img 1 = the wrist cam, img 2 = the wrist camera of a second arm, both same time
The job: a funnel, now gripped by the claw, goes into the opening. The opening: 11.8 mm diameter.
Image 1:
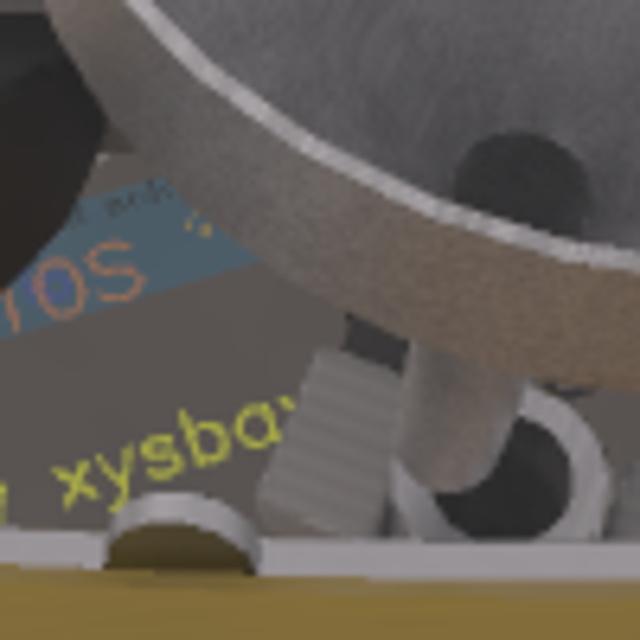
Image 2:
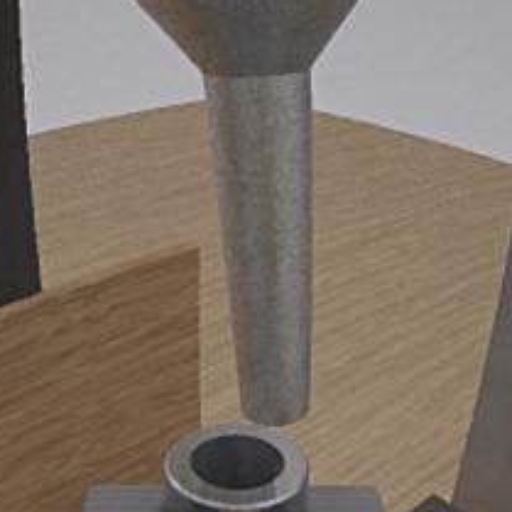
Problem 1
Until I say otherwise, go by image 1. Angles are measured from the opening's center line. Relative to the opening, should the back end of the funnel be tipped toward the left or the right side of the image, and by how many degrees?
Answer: Toward the left side, 5 degrees

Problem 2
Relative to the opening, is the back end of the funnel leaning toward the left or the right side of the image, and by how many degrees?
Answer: Toward the right side, 5 degrees

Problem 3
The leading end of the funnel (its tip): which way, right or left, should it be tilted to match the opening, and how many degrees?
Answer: Right, 5°

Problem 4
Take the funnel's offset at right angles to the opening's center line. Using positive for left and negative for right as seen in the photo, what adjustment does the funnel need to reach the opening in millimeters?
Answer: -4.7 mm
